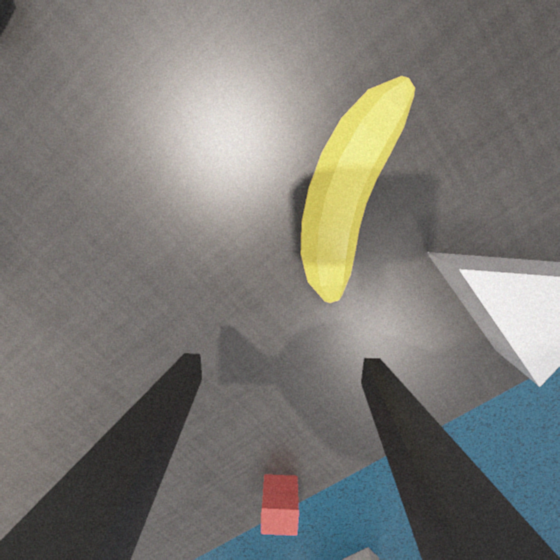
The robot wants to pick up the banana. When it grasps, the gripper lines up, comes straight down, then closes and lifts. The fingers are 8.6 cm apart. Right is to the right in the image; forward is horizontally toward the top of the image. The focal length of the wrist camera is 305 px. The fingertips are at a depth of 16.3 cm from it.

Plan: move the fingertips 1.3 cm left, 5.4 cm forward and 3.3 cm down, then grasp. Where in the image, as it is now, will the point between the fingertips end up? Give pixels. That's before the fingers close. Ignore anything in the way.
(259, 254)

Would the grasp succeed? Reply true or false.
false
